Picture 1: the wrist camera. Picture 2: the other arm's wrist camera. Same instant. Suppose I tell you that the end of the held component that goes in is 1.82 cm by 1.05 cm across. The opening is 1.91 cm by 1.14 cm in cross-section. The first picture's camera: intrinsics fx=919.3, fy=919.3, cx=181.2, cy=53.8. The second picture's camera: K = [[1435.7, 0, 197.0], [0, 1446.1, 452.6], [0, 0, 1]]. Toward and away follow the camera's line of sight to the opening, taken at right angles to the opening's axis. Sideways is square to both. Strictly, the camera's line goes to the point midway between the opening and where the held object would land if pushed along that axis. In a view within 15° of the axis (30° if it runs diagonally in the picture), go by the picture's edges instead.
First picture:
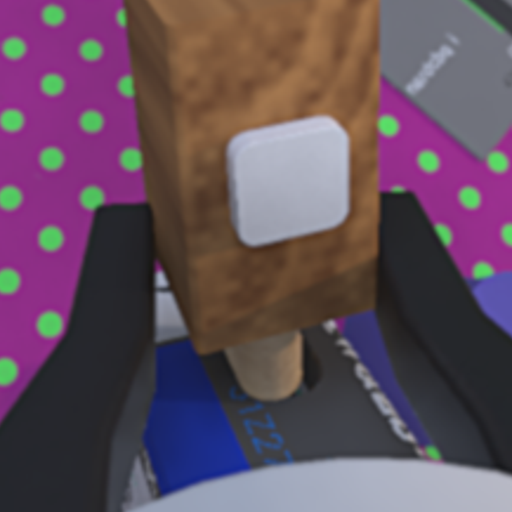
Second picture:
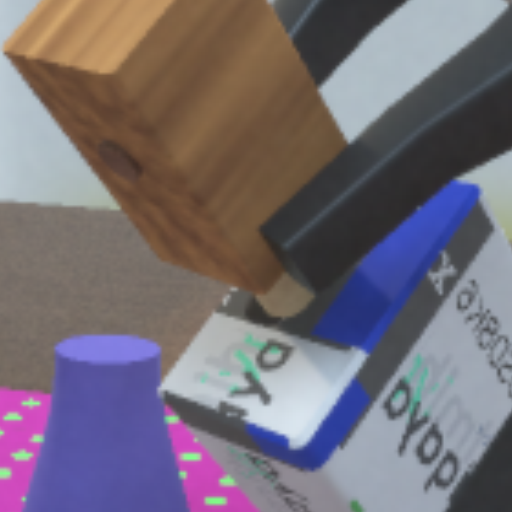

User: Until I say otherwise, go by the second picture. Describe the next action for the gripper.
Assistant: Swing the held component's rear end 2.1° away from the camera, pivoting on its leading end. Shift the held component 2.9 mm left and 2.4 mm away from the camera. Then push it straight in.
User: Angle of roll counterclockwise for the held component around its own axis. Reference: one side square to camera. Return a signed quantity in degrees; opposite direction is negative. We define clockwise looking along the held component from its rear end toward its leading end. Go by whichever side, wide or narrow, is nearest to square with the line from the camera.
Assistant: 27.3
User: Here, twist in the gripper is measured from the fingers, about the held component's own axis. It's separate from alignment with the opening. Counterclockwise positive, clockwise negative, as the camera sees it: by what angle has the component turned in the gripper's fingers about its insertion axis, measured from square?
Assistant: 14.4°
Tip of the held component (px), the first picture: (261, 362)
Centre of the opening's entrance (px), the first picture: (277, 353)
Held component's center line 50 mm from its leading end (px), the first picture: (246, 101)
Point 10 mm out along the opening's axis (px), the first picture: (277, 307)
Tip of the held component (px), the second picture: (302, 281)
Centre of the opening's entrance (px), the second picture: (285, 284)
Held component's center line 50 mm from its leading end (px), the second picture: (175, 88)
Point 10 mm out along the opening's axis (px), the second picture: (261, 250)
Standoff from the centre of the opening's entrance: 0.4 mm
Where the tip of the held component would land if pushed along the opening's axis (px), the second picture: (303, 282)
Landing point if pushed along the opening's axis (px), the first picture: (261, 364)
